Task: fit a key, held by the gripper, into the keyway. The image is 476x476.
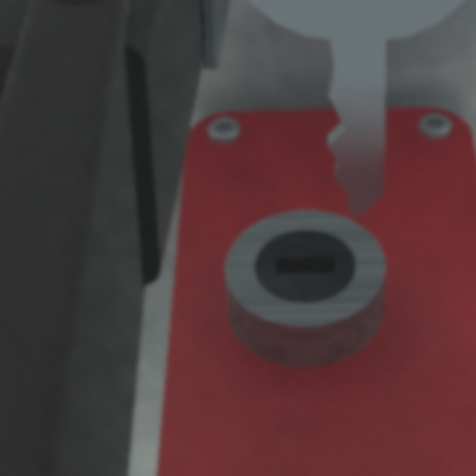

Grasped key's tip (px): (355,208)
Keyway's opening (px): (305,265)
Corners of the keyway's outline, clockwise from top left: (276,258), (334,256), (334,272), (276,274)
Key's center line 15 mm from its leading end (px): (356,105)
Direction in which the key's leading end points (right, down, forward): [0.00, 0.89, 0.46]
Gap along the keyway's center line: 9.6 mm
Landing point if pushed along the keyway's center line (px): (354,268)
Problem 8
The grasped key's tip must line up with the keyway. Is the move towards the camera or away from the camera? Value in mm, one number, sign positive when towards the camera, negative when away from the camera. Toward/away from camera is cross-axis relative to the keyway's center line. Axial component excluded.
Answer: -0.5
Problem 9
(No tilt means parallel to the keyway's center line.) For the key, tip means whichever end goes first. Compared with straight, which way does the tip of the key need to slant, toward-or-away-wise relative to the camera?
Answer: Away from the camera
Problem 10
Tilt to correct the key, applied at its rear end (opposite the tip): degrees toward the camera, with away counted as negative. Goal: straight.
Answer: 2.1°
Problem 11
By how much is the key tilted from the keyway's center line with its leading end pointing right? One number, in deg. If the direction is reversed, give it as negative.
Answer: 0.5
